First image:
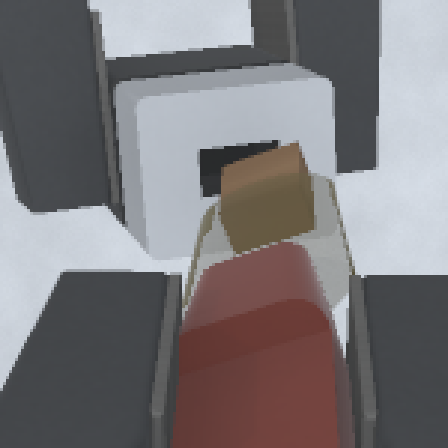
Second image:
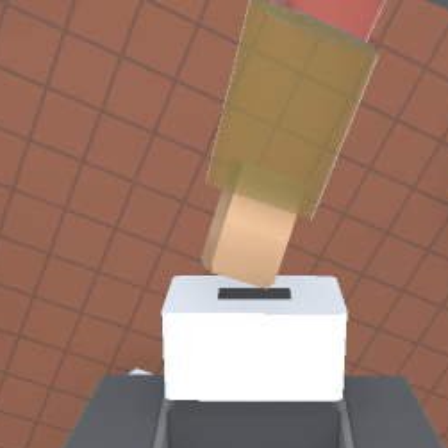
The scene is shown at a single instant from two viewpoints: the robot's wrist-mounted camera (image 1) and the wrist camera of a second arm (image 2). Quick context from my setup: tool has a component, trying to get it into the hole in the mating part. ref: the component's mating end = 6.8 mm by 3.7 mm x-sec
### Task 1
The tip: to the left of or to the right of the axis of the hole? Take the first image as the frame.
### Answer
right
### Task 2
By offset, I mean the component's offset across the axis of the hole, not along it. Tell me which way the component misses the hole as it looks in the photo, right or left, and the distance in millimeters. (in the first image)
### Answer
Right, 1.9 millimeters
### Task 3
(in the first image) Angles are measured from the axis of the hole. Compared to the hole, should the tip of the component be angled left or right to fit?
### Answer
Left.
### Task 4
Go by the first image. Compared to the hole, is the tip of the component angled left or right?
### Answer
Right.
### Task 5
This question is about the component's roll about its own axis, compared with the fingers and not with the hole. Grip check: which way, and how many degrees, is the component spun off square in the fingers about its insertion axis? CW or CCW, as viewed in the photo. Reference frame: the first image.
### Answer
CCW 21°
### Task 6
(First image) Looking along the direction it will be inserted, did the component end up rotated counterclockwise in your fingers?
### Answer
Yes
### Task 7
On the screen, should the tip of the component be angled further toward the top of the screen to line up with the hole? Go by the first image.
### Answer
No
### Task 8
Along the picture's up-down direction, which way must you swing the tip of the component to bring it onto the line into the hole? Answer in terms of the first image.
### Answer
Downward
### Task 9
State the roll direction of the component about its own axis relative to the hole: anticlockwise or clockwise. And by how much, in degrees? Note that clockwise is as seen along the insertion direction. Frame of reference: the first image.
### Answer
anticlockwise, 18°
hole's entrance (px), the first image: x=240, y=169
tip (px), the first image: x=267, y=170
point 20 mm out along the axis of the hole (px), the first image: x=317, y=224
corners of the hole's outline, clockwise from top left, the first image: x=198, y=150, x=279, y=140, x=281, y=187, x=201, y=197
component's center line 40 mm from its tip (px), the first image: x=264, y=419
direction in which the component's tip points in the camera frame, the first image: [0.01, -0.49, 0.87]
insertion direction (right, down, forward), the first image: [-0.30, -0.31, 0.90]
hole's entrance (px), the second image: x=254, y=293
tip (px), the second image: x=235, y=278
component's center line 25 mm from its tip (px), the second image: x=319, y=18
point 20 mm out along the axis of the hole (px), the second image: x=255, y=78
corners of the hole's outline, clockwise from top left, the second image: x=218, y=287, x=290, y=288, x=291, y=299, x=217, y=299
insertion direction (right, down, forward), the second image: [0.00, 0.90, 0.43]
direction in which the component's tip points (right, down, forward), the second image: [-0.31, 0.91, 0.26]
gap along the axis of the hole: 0.16 cm
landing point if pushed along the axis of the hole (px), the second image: x=235, y=293
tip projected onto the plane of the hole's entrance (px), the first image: x=262, y=166
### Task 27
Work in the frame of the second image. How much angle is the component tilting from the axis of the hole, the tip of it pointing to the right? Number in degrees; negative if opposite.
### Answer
-18
